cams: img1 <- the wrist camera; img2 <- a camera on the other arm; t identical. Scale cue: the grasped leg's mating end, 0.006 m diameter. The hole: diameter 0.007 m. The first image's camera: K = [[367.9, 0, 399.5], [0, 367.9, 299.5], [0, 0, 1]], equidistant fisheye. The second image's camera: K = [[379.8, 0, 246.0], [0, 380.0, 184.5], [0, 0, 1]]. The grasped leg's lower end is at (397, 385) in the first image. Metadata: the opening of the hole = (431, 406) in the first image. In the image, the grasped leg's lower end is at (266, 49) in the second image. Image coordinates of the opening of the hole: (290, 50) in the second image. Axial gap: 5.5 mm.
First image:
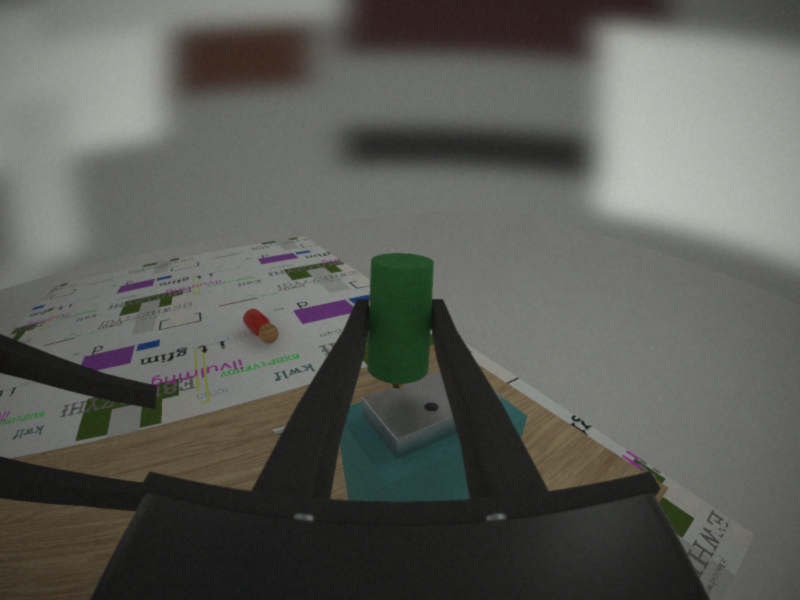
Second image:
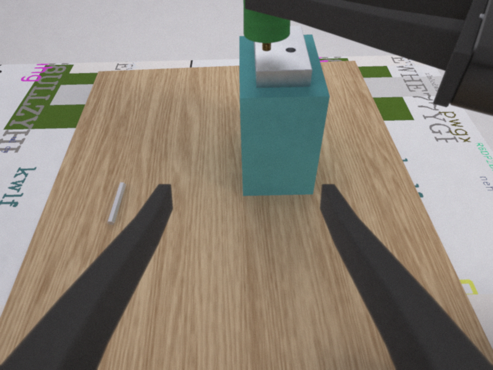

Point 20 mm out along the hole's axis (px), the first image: (433, 372)
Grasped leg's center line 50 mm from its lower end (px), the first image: (401, 287)
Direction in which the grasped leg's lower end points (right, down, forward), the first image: [-0.04, 0.93, 0.36]
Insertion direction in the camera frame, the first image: [0.00, 0.92, 0.39]
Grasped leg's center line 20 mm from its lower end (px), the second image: (266, 17)
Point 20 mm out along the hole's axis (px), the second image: (293, 19)
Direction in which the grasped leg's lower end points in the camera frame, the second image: [0.03, 0.71, 0.70]
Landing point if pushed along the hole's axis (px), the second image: (266, 57)
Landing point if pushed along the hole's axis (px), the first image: (397, 394)
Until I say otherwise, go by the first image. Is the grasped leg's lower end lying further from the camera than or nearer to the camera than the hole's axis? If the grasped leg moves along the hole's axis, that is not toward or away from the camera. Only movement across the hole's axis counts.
Further
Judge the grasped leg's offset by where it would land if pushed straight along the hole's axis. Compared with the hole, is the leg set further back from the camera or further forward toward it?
Further back
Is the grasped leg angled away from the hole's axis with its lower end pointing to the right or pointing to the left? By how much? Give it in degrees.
Left, 2°
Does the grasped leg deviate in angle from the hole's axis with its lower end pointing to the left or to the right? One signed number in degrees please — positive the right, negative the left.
-2
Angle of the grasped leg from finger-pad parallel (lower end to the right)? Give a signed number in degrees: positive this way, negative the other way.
-2
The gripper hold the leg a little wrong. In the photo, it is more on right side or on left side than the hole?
Left side
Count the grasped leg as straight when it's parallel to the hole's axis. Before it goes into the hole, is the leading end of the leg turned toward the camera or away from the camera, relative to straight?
toward
